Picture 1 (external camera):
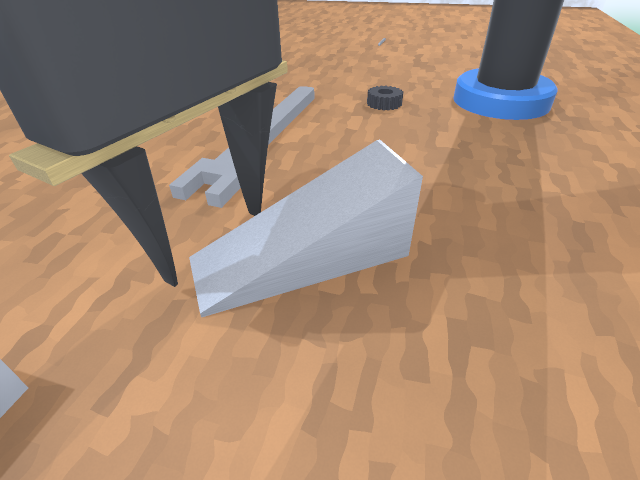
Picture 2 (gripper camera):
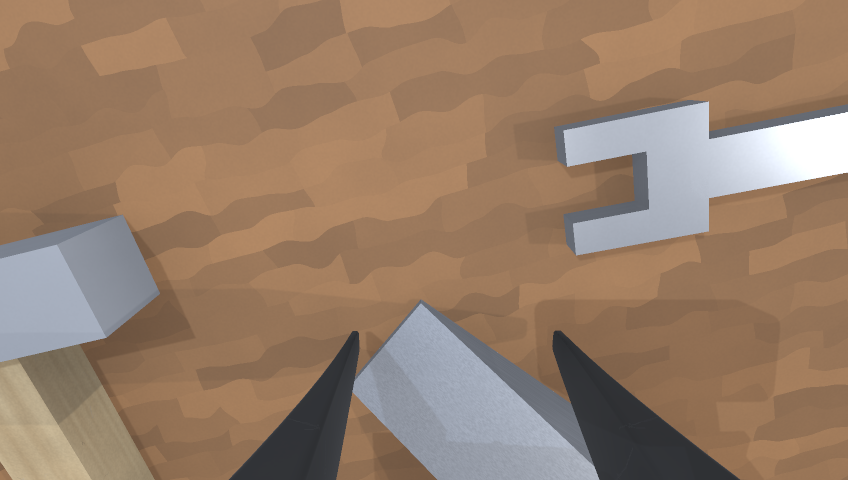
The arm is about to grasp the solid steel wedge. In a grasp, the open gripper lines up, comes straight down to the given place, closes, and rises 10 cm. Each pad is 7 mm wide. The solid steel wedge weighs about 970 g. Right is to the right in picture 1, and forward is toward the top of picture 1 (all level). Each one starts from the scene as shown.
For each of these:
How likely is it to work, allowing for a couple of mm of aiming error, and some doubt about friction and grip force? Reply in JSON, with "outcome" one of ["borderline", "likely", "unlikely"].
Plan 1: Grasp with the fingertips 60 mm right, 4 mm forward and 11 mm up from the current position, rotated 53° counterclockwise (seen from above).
{"outcome": "likely"}
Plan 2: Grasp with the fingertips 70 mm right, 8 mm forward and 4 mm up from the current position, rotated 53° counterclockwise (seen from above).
{"outcome": "likely"}
